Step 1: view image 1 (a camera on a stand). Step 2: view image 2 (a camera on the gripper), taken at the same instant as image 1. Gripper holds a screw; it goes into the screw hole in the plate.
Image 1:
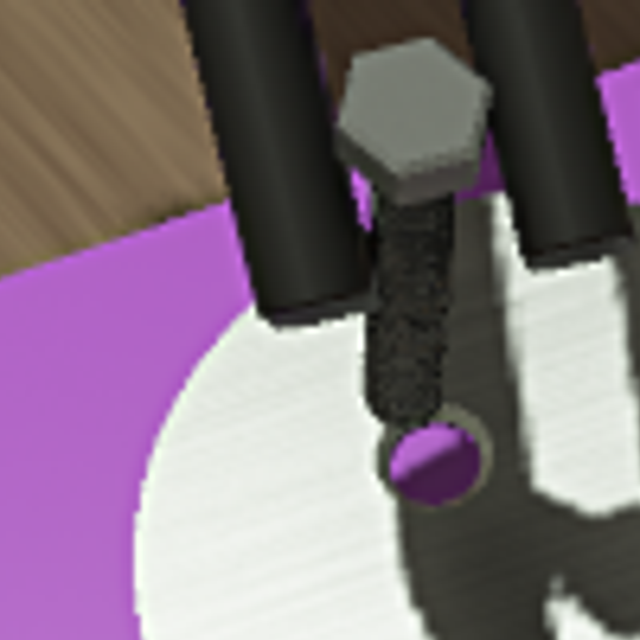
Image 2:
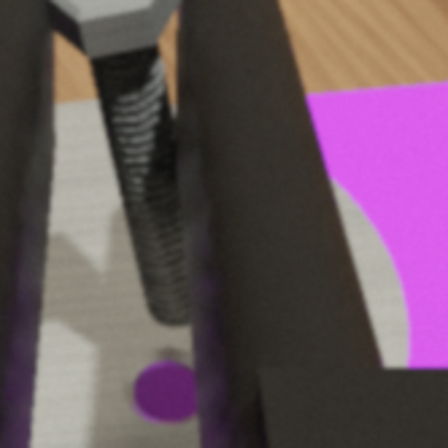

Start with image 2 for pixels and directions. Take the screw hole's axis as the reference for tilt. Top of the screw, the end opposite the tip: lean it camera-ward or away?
Camera-ward
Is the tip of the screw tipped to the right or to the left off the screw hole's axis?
right
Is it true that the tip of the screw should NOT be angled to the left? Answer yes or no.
no
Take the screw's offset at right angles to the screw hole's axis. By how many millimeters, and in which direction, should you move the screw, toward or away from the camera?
1 mm toward the camera
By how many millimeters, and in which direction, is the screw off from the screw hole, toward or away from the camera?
1 mm away from the camera
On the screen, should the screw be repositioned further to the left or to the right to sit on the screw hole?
It should be repositioned further to the left.
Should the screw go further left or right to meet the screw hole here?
left
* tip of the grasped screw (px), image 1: (403, 394)
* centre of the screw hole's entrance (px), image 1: (433, 457)
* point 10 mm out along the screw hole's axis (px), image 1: (413, 389)
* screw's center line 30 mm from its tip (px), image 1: (412, 179)
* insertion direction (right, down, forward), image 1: [0.02, 0.30, 0.95]
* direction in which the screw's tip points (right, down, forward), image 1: [-0.15, 0.30, 0.94]
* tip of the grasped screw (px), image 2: (179, 304)
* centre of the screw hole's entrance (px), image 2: (169, 385)
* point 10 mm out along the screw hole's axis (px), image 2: (171, 319)
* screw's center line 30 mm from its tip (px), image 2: (126, 62)
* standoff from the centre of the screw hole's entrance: 11 mm
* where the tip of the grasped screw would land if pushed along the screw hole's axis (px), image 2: (176, 377)
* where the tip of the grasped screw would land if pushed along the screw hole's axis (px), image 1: (426, 469)
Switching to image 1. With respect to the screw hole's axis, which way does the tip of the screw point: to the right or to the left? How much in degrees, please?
left, 9 degrees
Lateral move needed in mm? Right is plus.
1 mm
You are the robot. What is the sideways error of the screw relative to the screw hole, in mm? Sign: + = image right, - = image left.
-1 mm
